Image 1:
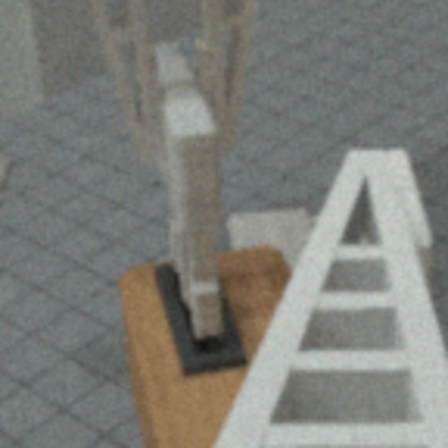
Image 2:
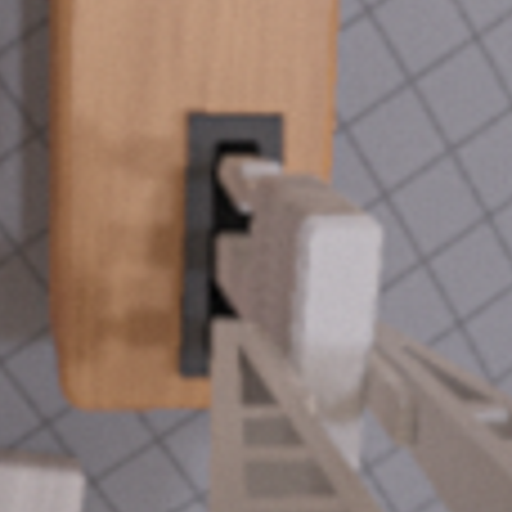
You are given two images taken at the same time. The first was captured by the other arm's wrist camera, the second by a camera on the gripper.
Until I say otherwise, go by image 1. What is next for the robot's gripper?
It's lined up and straight, so guide it straight in.
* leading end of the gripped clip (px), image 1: (197, 297)
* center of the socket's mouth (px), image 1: (198, 308)
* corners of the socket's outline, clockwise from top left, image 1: (169, 270), (199, 265), (228, 349), (196, 355)
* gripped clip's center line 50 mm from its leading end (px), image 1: (180, 97)
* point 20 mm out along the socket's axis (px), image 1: (191, 233)
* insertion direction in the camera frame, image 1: [0.03, 0.86, 0.51]
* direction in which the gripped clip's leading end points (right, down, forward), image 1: [0.03, 0.86, 0.51]
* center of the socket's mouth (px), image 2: (232, 250)
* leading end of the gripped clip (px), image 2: (236, 256)
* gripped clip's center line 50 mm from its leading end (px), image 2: (327, 381)
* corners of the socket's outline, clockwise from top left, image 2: (213, 138), (262, 138), (250, 357), (203, 357)
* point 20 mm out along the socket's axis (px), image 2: (261, 290)
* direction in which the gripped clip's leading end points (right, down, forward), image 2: [0.00, -0.34, 0.94]
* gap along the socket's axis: 3.0 mm
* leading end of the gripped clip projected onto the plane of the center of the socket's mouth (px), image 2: (232, 250)
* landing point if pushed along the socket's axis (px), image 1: (198, 308)
